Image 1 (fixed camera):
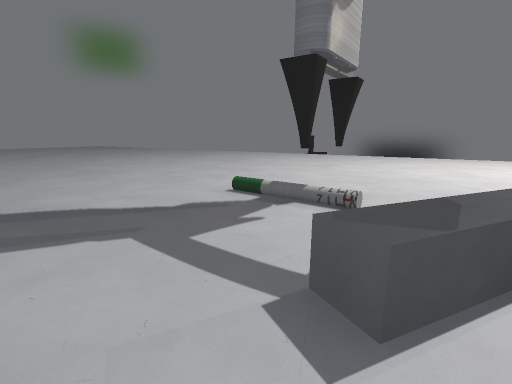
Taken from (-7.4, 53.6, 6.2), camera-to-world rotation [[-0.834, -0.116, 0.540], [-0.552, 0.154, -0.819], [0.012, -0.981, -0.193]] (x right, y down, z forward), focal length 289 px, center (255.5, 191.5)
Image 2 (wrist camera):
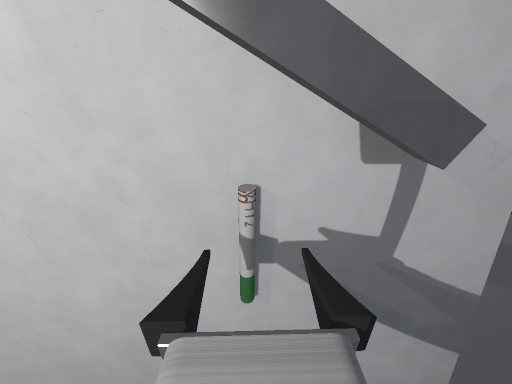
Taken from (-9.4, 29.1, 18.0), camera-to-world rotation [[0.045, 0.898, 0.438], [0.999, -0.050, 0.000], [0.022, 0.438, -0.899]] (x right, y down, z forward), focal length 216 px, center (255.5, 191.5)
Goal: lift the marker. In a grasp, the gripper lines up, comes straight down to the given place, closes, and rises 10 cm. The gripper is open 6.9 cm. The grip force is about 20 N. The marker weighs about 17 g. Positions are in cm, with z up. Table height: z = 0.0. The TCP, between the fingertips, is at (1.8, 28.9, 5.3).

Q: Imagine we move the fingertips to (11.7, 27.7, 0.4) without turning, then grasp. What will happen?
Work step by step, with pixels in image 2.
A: Open fingertips: (218, 289) and (278, 288)
Their height above the table: 0.4 cm
Way in: clear.
The fingers overlap it by 1.2 cm from their tips.
Width at the pads: 1.5 cm
Once gripped, the pads press on it head-on.
Weight: about 17 g
Center of mass: (247, 250), 6.1 cm horizontally from the middle of where it's gripped
The pads can hold that.
Answer: It's held firmly, and lifts cleanly.

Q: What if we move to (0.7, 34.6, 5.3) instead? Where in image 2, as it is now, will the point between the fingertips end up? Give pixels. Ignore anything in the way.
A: (333, 235)

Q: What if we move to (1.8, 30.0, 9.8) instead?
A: (277, 305)

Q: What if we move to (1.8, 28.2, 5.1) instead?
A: (247, 250)

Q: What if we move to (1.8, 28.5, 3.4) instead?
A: (250, 235)
